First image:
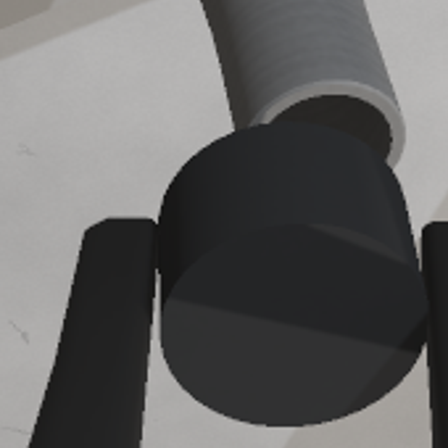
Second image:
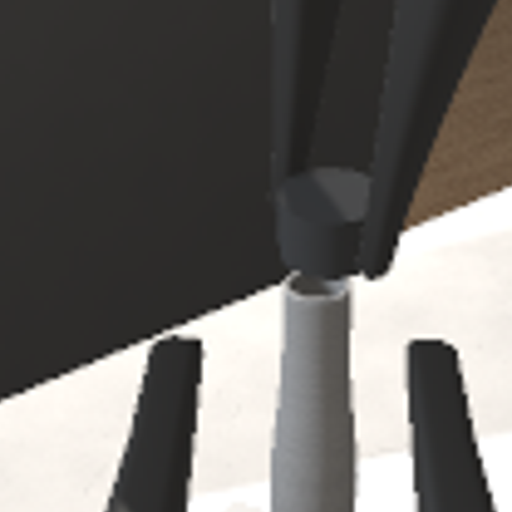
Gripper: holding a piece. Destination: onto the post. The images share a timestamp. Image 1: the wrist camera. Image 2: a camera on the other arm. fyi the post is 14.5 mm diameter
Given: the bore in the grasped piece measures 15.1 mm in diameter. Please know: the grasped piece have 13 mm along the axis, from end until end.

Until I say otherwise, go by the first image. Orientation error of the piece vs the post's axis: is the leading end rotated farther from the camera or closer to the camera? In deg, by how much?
farther, 7°
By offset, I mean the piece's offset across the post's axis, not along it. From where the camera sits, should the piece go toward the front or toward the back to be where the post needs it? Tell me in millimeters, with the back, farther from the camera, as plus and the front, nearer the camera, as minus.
+2.8 mm
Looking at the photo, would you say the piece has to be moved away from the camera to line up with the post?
Yes
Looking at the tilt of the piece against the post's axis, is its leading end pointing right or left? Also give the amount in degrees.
right, 4°
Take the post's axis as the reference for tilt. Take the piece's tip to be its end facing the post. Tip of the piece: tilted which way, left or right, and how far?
4° to the right
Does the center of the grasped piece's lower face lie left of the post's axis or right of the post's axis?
left
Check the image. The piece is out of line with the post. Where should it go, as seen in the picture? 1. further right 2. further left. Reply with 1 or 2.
1
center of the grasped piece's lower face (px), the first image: (283, 222)
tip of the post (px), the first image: (324, 148)
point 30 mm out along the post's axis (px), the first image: (399, 414)
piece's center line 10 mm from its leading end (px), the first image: (292, 303)
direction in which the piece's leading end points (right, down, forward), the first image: [-0.11, -0.59, 0.80]
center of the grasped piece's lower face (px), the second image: (329, 250)
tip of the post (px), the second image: (317, 284)
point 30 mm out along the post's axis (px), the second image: (320, 148)
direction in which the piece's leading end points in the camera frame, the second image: [-0.02, 0.79, 0.62]
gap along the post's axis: 10.4 mm
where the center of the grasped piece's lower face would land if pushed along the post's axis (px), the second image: (328, 296)
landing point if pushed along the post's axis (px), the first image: (263, 139)
